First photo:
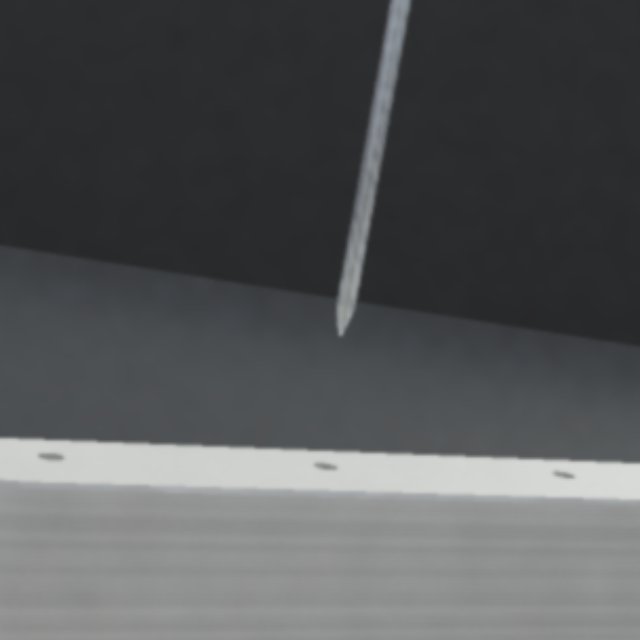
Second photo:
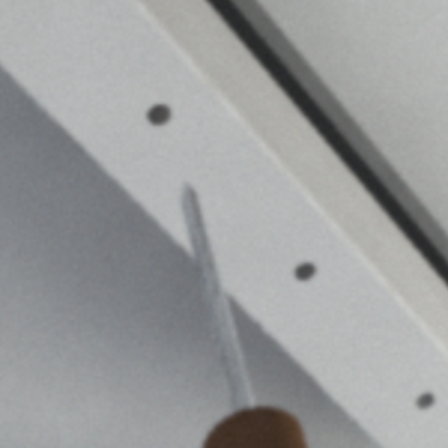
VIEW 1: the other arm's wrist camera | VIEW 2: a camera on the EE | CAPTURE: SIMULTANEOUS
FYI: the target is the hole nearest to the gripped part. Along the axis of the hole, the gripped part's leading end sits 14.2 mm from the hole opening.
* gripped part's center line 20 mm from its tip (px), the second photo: [219, 313]
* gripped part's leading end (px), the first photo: [340, 335]
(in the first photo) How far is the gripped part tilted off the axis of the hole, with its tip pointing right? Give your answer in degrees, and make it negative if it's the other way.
-1
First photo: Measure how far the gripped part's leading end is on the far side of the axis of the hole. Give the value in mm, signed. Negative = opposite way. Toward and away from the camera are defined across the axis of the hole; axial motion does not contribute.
0.6
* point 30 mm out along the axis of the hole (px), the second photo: [211, 286]
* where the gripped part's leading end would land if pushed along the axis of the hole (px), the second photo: [163, 108]
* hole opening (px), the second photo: [159, 115]
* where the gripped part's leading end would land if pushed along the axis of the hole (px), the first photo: [320, 464]
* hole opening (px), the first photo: [325, 466]
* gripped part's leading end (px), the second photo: [185, 182]
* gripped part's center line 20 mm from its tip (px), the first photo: [376, 137]
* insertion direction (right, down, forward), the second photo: [-0.28, -0.47, 0.84]
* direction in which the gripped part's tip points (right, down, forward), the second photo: [-0.25, -0.50, 0.83]
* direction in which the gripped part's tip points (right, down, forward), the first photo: [-0.14, 0.92, 0.37]
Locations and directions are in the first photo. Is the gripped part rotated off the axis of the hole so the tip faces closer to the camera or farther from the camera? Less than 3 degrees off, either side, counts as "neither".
neither
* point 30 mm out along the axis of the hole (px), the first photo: [371, 181]
